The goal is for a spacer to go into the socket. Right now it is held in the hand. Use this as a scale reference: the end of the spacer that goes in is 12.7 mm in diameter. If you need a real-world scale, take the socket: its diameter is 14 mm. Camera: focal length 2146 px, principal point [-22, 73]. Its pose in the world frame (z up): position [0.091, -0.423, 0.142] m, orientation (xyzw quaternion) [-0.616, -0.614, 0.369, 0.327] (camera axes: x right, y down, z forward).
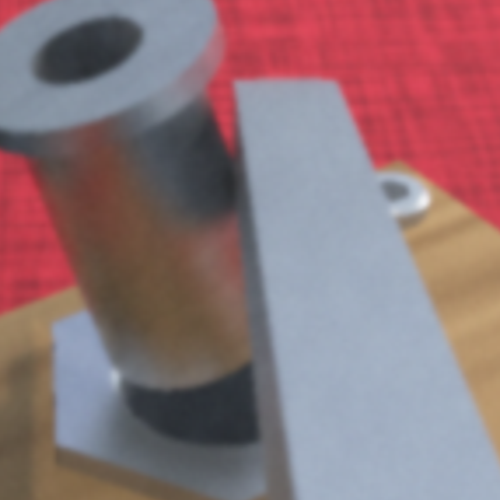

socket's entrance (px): [219, 375]
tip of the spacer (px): [194, 325]
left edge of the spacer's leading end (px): [106, 345]
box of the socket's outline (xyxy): [119, 314, 320, 441]
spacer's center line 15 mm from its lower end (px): [126, 151]
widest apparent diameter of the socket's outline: 202 px
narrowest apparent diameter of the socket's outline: 127 px
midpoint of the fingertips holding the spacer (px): [103, 123]
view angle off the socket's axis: 51 degrees
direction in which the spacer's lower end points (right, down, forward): [0.34, 0.81, 0.47]
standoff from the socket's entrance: 4 mm
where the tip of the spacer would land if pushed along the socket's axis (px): [194, 376]
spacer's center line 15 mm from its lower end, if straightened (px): [193, 141]
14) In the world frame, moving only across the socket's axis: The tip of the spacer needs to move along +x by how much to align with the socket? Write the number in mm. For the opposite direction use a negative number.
0
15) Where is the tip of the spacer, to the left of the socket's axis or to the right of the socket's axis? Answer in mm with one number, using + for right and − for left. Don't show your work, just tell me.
-2
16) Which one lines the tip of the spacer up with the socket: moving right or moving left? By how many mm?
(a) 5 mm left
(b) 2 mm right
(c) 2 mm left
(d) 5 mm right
b
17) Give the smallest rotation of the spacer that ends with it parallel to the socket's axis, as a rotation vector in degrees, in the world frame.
[-17, 0, 0]
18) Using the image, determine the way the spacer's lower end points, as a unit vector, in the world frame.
[0.00, 0.29, -0.96]
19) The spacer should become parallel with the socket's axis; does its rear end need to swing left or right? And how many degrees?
17 degrees right
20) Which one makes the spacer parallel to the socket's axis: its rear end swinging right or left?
right
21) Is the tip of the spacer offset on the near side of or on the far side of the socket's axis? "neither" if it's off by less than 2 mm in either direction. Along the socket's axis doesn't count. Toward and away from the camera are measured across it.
neither
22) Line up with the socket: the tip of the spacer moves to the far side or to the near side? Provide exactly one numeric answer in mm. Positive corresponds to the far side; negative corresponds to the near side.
0
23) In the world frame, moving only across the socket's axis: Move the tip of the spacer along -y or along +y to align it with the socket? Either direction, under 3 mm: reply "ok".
ok
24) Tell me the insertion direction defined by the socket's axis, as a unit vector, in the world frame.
[0.00, 0.00, -1.00]
